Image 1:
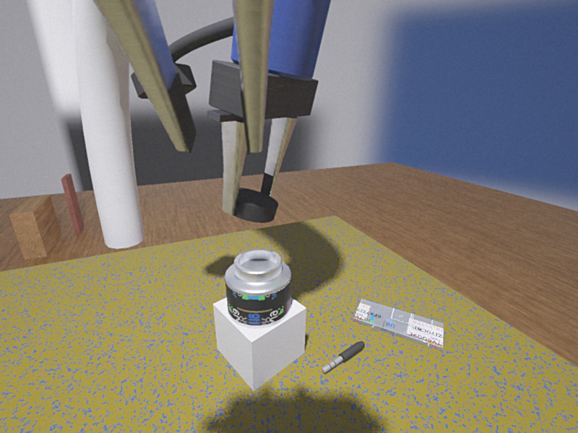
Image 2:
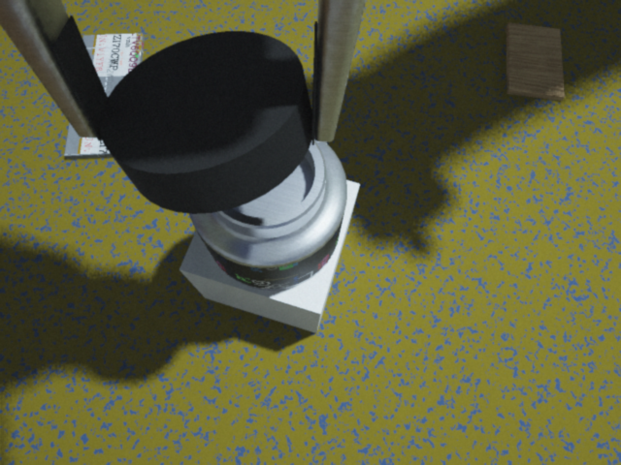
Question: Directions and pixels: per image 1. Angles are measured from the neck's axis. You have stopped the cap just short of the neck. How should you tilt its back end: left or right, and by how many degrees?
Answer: Left, 17°

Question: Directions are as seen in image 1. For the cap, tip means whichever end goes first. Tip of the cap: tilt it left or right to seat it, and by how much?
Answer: Right by 17°

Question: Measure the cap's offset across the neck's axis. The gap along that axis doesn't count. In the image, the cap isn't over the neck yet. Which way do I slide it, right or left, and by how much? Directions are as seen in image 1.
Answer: Right, 8.0 mm

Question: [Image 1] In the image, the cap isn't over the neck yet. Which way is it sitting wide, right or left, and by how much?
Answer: Left, 8.0 mm

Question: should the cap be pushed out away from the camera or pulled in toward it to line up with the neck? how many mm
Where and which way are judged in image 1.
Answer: pulled in toward the camera, 17.2 mm
